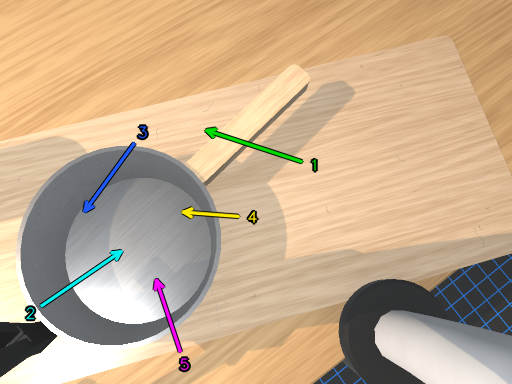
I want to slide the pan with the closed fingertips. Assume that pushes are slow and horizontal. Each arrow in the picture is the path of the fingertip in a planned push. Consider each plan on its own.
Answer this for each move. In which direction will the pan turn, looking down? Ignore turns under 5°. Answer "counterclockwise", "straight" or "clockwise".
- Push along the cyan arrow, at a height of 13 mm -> straight
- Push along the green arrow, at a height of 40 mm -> counterclockwise
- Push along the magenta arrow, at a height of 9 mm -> straight
